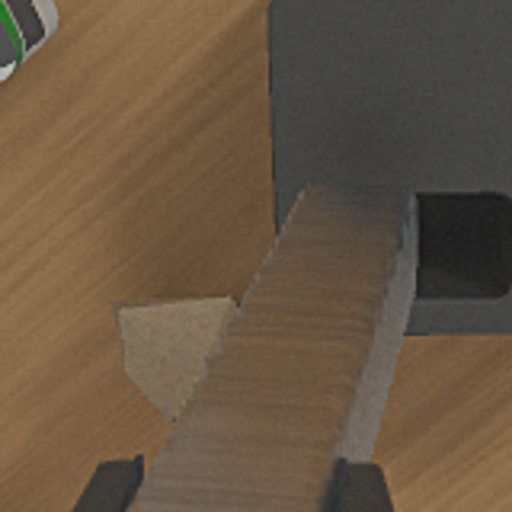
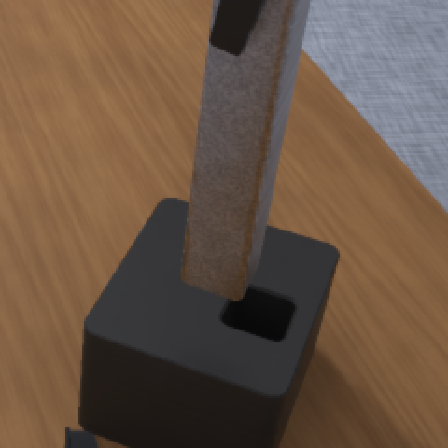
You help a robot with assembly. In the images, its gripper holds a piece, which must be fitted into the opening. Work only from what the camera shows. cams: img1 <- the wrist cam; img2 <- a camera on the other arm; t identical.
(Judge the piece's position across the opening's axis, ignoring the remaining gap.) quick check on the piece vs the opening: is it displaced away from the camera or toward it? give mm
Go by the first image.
toward the camera, 10 mm
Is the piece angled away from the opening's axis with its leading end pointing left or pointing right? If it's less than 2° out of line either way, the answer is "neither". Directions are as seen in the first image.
right
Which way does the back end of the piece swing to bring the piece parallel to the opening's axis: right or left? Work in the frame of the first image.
right
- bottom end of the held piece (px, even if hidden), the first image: [359, 238]
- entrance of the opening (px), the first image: [456, 248]
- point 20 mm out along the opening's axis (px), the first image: [460, 294]
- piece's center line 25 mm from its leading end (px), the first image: [333, 304]
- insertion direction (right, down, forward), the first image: [0.04, -0.26, 0.96]
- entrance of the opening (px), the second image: [259, 311]
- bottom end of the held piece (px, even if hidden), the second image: [219, 271]
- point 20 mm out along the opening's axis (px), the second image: [270, 258]
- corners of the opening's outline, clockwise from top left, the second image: [238, 282], [298, 301], [282, 342], [219, 321]
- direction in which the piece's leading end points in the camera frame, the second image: [0.02, 0.71, 0.70]
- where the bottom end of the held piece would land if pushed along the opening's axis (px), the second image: [209, 333]
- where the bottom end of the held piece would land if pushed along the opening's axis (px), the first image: [363, 190]
